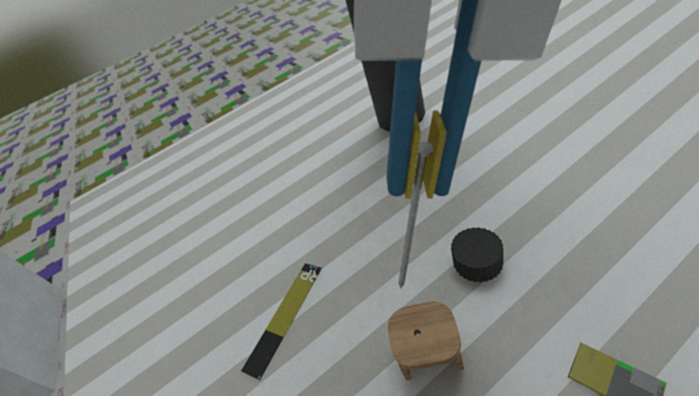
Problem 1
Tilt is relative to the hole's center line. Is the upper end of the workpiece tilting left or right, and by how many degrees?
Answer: Right, 16 degrees
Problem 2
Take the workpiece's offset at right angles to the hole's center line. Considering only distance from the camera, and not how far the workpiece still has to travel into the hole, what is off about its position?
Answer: It is too close to the camera
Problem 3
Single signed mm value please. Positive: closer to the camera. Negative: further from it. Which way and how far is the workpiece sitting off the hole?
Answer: 2
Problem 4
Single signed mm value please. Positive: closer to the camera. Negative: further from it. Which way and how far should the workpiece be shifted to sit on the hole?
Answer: -2
